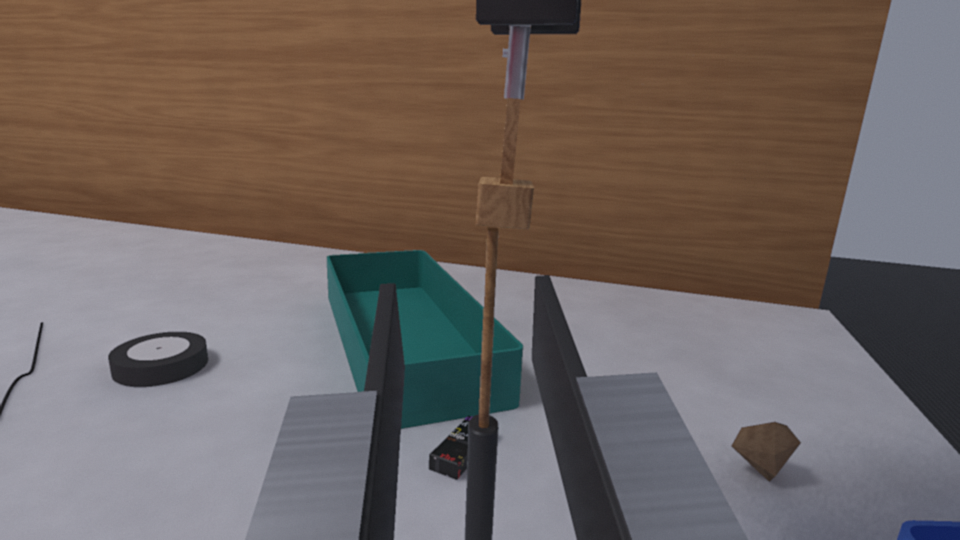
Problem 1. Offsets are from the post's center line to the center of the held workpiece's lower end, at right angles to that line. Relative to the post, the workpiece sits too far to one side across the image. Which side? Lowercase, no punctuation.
right

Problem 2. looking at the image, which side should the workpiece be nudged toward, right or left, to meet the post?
left

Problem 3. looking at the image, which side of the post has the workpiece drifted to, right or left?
right

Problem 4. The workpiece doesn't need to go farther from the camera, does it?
Yes, it does.

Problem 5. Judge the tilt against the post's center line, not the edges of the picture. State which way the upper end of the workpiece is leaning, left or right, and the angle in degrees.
Right, 2 degrees

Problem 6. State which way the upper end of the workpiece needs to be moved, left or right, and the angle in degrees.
Left, 2 degrees

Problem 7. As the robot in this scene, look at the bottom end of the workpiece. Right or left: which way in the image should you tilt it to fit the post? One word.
right
